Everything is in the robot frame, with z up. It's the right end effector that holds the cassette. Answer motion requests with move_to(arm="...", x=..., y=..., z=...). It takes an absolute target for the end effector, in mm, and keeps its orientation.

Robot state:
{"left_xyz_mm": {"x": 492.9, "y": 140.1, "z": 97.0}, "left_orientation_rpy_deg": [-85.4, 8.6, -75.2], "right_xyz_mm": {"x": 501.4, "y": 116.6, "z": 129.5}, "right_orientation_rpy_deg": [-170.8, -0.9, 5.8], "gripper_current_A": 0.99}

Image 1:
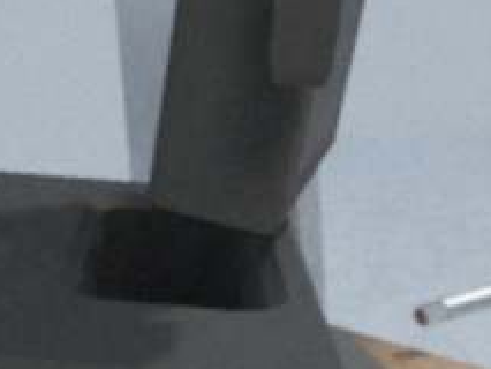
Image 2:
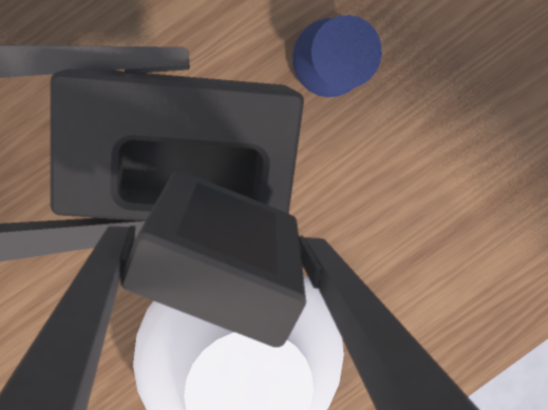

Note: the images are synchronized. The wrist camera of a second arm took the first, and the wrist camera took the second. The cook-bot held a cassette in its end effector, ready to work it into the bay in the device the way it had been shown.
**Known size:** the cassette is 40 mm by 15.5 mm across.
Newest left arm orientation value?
[-85.4, 8.6, -75.2]
